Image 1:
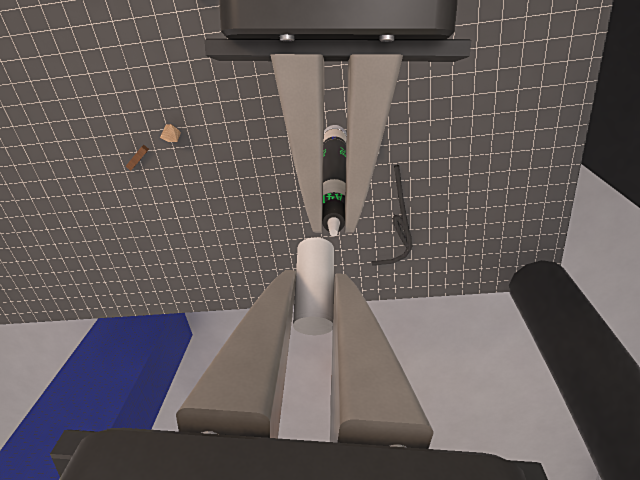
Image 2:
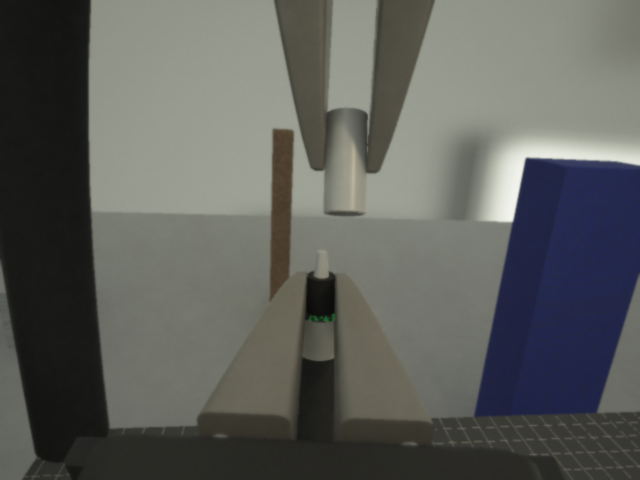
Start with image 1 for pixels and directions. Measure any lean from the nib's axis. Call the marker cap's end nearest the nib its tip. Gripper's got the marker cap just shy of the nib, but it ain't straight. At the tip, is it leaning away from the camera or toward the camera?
Toward
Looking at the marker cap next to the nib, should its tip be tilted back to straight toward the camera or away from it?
Its tip should be tilted back away from the camera.
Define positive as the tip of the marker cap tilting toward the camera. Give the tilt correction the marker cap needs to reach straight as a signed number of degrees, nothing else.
-21
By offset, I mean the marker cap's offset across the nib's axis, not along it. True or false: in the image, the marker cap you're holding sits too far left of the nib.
True
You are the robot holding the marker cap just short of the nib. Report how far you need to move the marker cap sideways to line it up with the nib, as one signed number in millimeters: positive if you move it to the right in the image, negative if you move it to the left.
+6.5 mm
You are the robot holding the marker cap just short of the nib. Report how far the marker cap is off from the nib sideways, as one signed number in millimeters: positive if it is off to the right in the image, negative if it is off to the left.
-6.5 mm
